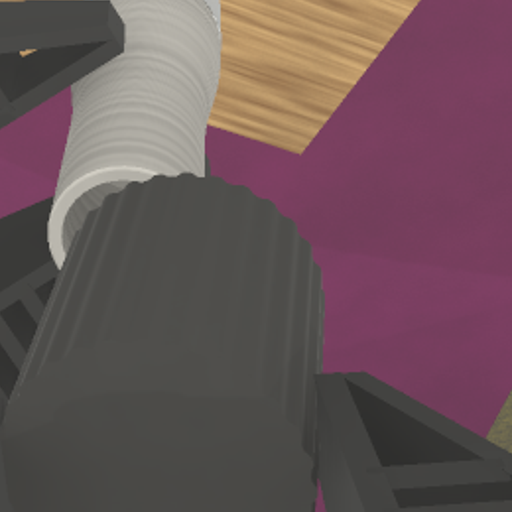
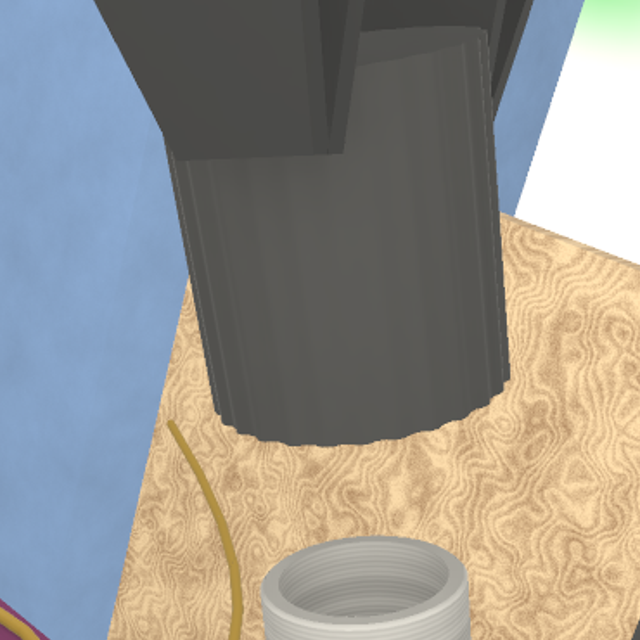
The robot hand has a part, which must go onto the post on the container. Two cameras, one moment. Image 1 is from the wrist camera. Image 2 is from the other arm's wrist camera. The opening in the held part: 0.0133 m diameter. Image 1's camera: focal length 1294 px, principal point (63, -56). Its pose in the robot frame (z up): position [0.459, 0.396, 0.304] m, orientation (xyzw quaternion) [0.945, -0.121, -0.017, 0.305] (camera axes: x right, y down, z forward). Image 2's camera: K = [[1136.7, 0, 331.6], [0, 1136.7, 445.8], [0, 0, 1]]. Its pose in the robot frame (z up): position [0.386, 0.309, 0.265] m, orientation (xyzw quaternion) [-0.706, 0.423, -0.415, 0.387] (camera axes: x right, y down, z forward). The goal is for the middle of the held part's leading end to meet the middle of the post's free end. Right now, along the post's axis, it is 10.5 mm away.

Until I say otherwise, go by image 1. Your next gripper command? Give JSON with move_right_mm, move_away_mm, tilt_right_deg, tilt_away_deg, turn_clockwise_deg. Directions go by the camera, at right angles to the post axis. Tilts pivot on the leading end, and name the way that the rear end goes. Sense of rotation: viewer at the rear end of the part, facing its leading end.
{"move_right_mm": -5.2, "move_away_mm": 2.5, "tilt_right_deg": 6, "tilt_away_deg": -1, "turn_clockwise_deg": 0}
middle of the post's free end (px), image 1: (125, 238)
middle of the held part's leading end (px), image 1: (192, 289)
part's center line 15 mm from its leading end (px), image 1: (163, 426)
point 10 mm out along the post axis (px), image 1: (117, 309)
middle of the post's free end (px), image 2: (363, 576)
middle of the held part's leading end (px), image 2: (360, 382)
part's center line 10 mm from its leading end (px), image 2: (340, 224)
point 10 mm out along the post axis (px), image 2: (350, 419)
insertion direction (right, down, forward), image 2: [0.08, 0.94, 0.33]
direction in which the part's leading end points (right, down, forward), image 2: [0.13, 0.90, 0.42]
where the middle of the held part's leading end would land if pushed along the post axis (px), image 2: (372, 537)
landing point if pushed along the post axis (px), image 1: (193, 216)
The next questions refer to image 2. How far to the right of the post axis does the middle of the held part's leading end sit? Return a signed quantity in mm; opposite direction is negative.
1
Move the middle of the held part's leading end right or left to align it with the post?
left
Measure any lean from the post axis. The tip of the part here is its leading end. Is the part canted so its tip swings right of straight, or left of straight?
Right
